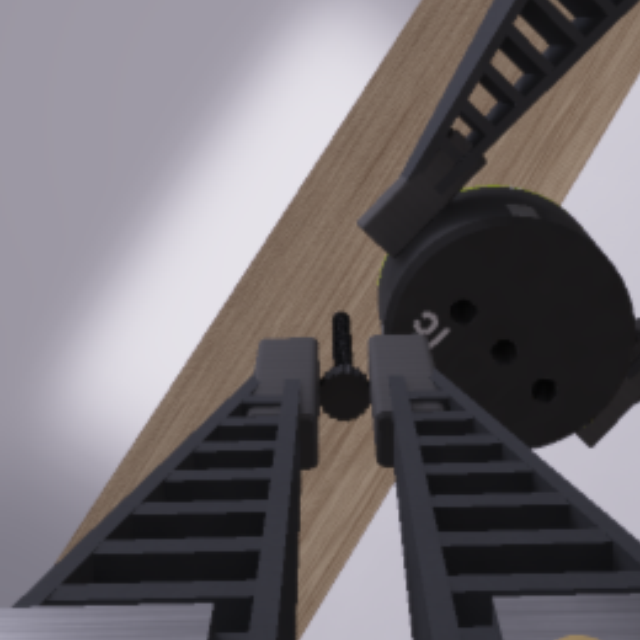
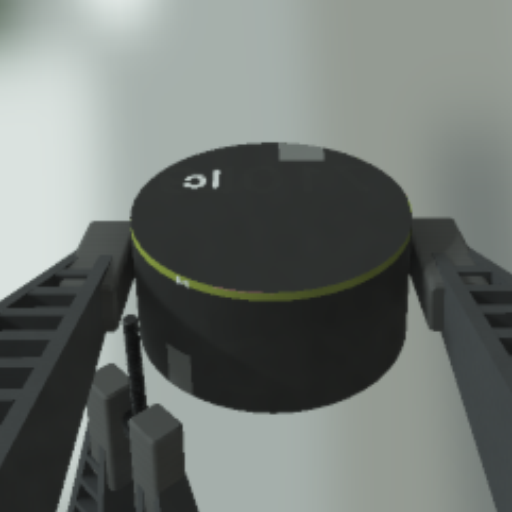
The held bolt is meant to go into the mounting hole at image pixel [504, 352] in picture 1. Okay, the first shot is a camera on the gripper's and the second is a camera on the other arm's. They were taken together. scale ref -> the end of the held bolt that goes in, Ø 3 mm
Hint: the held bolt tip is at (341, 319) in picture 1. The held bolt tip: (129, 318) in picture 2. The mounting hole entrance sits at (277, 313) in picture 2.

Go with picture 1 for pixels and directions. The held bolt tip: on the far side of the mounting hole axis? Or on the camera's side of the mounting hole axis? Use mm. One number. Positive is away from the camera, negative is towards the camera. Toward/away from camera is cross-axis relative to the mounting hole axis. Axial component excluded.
-16.4
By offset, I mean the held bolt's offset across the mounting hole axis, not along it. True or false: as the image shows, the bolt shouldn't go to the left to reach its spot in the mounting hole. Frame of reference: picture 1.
True
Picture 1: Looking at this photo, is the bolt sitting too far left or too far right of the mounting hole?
It's sitting too far left.
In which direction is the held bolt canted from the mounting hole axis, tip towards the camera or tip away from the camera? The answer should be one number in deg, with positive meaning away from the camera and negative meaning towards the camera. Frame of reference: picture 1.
-1
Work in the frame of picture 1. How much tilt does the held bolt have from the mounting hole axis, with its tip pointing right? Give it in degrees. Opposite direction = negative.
0
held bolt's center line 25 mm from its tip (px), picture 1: (344, 393)
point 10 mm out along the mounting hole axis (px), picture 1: (515, 378)
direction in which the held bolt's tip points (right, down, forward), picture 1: [0.01, -0.21, 0.98]
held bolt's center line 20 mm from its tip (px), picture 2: (139, 404)
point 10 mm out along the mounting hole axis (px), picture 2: (278, 361)
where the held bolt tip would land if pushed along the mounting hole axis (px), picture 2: (125, 269)
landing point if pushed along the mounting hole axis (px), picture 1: (340, 295)
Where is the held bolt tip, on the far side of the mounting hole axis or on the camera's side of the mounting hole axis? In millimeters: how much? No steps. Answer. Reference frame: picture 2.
far side, 15.0 mm
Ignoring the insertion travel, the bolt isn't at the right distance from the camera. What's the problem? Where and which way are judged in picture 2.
It's too far from the camera.
